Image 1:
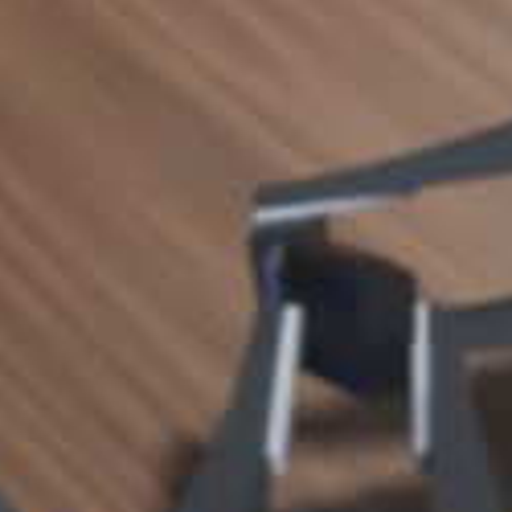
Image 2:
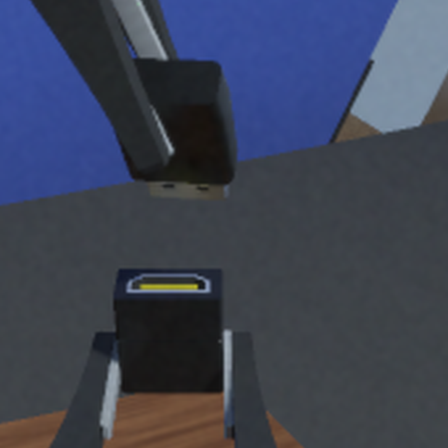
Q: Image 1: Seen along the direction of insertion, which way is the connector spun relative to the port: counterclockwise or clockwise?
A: It's spun clockwise.
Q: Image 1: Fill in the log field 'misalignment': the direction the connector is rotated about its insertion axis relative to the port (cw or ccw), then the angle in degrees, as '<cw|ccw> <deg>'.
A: cw 9.2
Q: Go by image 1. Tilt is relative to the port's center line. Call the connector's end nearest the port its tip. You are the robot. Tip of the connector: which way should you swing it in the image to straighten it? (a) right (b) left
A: a
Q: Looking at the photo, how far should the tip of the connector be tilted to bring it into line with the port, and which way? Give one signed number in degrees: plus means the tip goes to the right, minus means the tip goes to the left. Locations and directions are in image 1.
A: 34.3°
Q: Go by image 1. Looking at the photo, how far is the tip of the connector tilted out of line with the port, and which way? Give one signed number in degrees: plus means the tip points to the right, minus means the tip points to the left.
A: -34.3°
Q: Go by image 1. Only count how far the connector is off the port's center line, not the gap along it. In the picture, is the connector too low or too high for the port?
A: It's too high in the picture.
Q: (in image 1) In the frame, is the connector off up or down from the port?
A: up
